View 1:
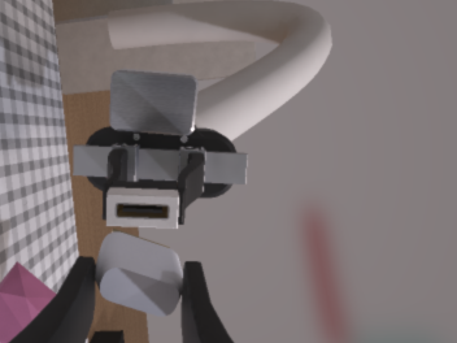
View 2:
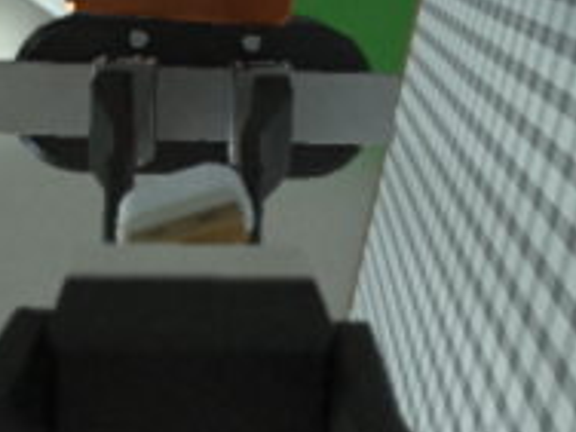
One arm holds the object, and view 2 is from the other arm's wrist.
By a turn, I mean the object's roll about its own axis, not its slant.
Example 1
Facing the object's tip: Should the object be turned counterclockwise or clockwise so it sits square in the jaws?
clockwise

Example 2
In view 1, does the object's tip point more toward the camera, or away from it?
away
